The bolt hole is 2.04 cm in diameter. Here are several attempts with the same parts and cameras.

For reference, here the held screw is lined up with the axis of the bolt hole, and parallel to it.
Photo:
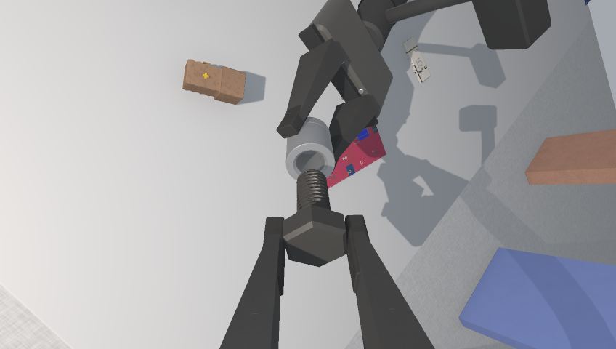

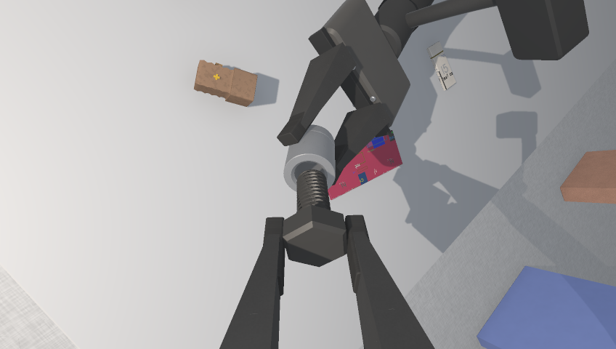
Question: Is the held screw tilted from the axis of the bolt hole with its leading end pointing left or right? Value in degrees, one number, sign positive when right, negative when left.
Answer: -5
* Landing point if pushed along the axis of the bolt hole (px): [312, 176]
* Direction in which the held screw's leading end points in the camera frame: [-0.03, -0.60, 0.80]

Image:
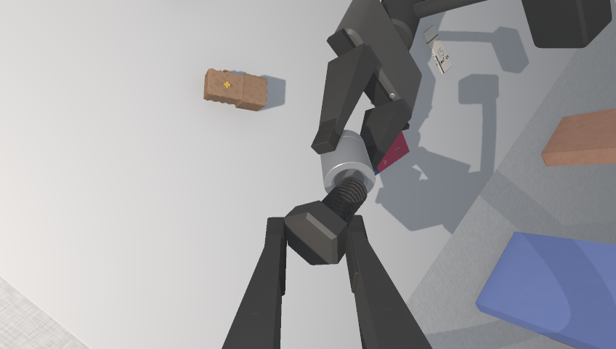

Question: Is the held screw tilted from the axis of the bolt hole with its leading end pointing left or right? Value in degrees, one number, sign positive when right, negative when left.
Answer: 31

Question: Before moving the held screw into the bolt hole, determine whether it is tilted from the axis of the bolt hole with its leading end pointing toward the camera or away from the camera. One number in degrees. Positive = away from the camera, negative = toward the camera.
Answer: 17
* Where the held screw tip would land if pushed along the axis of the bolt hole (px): [351, 180]
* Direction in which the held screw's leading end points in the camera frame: [0.53, -0.45, 0.72]

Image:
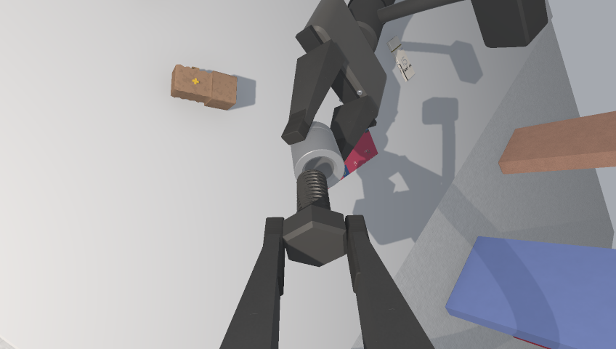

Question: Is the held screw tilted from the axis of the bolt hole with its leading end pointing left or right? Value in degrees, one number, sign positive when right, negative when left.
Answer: 5

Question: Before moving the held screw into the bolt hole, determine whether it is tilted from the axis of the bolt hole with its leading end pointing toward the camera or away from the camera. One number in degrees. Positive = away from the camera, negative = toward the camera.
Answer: 1
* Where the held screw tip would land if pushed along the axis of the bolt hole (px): [309, 172]
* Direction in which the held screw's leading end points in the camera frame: [-0.03, -0.60, 0.80]
